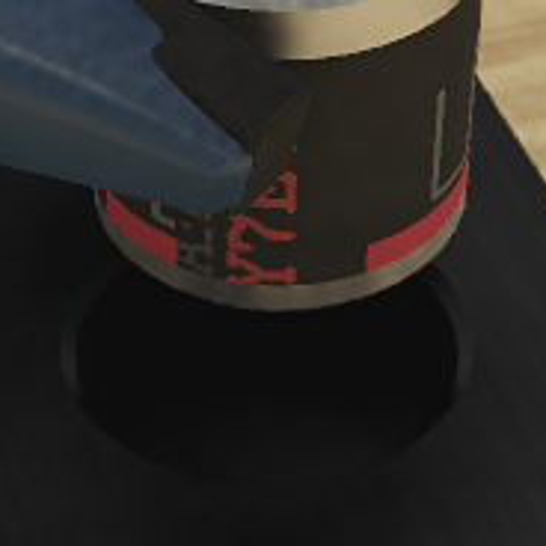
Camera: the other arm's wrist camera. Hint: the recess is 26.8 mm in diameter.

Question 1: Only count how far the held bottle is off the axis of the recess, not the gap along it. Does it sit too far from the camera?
Yes.

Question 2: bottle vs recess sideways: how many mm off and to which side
0.9 mm, right

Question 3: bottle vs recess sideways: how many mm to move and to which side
0.9 mm, left
